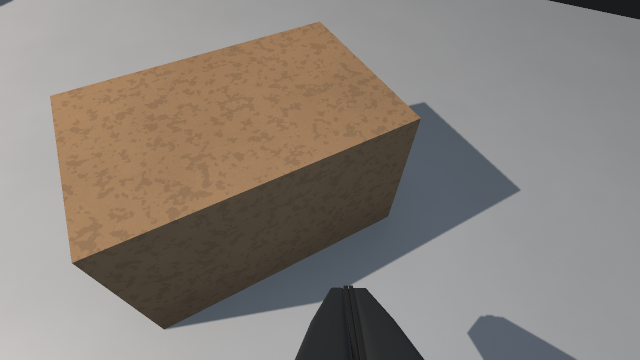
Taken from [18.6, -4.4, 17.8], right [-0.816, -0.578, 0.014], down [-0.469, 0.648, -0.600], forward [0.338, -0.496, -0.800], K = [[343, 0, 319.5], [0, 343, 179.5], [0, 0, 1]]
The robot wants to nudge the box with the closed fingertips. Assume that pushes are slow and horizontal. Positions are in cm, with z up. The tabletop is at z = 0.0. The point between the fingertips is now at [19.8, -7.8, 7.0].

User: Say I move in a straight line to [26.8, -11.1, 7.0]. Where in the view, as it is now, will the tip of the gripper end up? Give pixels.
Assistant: [251, 141]

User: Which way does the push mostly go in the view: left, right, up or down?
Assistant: up

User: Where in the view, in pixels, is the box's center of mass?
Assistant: [246, 166]

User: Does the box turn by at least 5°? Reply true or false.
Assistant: false

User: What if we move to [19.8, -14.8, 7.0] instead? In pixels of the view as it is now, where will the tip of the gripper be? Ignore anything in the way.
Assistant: [438, 161]

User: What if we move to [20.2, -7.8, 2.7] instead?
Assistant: [332, 327]

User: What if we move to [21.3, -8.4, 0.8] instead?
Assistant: [319, 312]

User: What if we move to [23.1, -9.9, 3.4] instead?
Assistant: [305, 245]

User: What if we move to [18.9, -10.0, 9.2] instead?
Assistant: [422, 229]

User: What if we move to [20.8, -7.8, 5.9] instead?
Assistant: [321, 292]

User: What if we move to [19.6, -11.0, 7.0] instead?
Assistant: [400, 228]
